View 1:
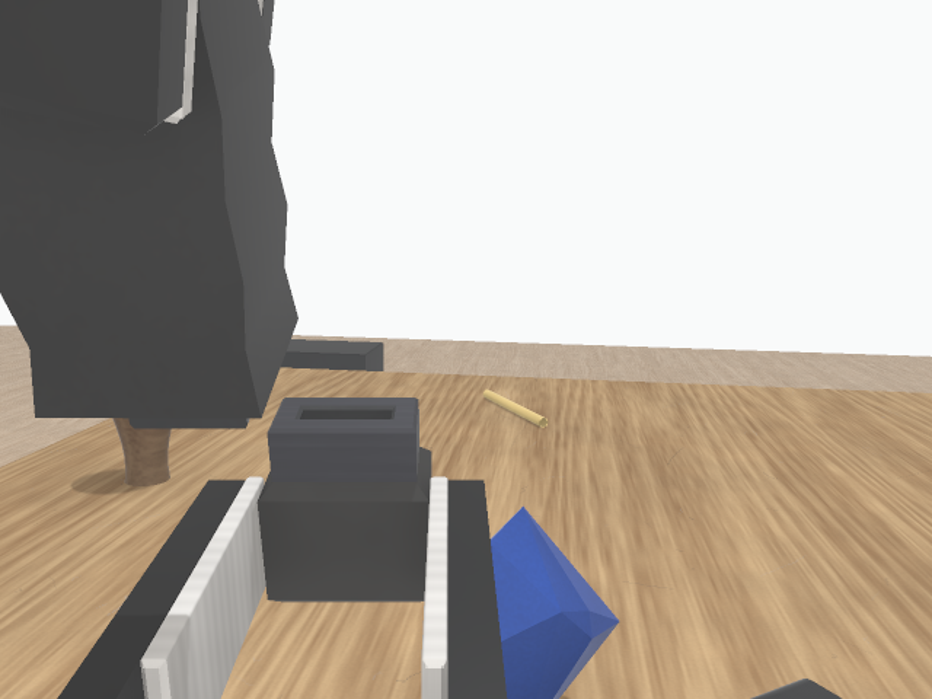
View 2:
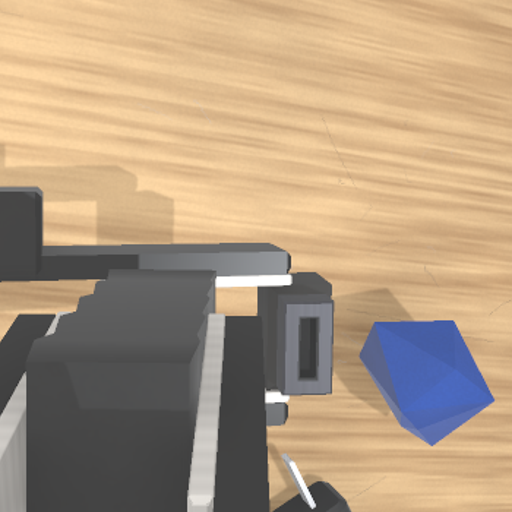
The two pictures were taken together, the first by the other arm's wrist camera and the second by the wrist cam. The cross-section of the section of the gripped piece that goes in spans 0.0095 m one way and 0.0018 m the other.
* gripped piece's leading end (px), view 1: (192, 423)
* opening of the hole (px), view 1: (346, 412)
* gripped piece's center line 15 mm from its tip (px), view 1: (161, 252)
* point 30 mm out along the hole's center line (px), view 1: (332, 150)
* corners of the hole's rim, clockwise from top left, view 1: (302, 407), (392, 407), (390, 417), (298, 417)
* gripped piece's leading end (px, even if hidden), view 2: (166, 313)
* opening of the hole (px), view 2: (308, 349)
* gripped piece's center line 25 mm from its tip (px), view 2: (146, 358)
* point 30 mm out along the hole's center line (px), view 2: (353, 405)
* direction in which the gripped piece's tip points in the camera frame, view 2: [-0.02, -0.07, 1.00]
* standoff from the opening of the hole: 11.3 mm
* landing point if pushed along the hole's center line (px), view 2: (164, 299)
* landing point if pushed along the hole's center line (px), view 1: (208, 538)
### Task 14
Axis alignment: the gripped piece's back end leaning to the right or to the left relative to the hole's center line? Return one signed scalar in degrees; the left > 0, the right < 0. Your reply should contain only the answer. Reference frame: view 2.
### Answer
7
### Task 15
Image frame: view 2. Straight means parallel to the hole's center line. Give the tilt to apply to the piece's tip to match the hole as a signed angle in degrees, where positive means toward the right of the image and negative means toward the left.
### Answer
-7°
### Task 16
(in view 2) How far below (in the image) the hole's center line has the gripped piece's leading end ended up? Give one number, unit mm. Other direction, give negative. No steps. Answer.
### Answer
-9.5
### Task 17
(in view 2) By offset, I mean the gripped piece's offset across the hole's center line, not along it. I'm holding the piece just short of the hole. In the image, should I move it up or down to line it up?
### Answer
down
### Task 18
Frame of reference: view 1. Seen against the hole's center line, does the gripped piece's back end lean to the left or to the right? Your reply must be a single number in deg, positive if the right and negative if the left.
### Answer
-1
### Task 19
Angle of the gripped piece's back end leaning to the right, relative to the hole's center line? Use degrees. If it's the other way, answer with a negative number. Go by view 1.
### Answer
-1
